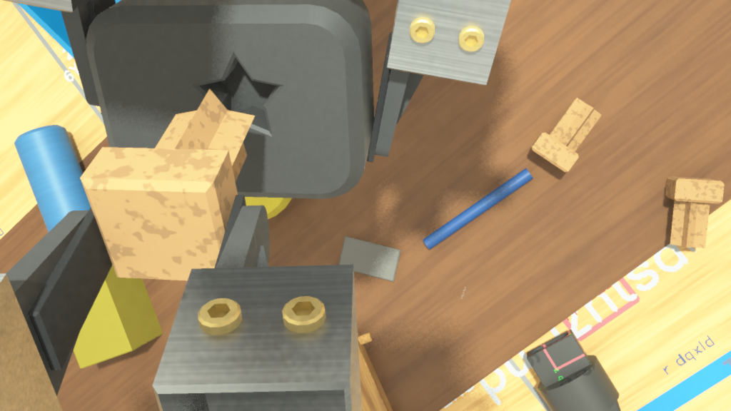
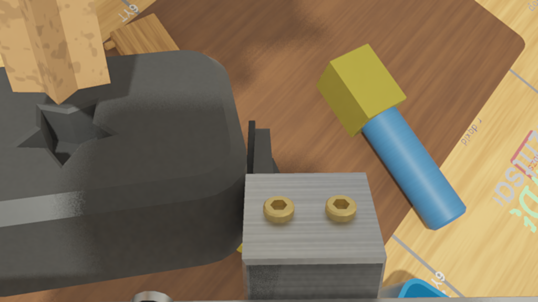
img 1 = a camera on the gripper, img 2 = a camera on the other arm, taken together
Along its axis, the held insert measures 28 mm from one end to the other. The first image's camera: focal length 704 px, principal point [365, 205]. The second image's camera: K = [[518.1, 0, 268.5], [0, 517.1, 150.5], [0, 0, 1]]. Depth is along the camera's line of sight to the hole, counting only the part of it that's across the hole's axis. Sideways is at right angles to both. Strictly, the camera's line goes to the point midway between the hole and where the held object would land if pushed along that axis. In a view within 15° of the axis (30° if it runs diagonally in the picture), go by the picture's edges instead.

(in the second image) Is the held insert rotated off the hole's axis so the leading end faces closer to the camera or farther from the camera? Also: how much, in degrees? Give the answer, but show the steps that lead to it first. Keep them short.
Leading end at [64, 79]
10 mm back along its center line: [47, 16]
If it were straight, that would be at [44, 21]
The difference has a component of 5.2 px farther from the camera
At about 3.79 px/mm, that's 5.2 / 3.79 = 1.4 mm
Its rear end leans asin(1.4 / 10) = 8° that way, so its leading end points closer to the camera
Final answer: Closer, 8°
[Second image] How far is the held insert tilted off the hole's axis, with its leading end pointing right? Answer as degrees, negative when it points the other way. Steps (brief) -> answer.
Leading end at [64, 79]
10 mm back along its center line: [47, 16]
If it were straight, that would be at [44, 21]
The difference has a component of 3.9 px right
At about 7.77 px/mm, that's 3.9 / 7.77 = 0.5 mm
Its rear end leans asin(0.5 / 10) = 3° that way, so its leading end points left
Final answer: -3
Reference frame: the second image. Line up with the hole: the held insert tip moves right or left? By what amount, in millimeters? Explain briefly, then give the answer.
Leading end at [64, 79], hole at [65, 128]
Gap along the axis ≈ 8.3 mm
Pushed straight in, it lands at [77, 121]
Its miss has a component of 13.9 px right
Scale that way ≈ 6.65 px/mm
Offset = 13.9 / 6.65 = 2.1 mm
Final answer: Left, 2.1 mm
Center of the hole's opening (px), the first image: [239, 99]
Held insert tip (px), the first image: [217, 126]
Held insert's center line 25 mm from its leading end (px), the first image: [168, 221]
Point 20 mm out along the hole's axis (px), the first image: [205, 148]
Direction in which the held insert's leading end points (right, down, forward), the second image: [-0.01, 0.80, 0.60]
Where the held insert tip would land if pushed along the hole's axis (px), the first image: [231, 107]
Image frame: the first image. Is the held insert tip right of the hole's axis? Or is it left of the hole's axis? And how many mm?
Left, 1.7 mm
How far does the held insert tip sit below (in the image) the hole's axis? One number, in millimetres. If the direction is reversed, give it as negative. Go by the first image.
1.5
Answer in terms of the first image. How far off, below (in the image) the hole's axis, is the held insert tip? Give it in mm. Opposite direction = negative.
1.5
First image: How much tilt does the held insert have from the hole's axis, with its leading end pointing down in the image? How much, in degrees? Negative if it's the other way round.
-8
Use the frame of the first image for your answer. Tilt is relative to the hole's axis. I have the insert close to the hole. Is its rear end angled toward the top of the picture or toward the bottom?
Bottom
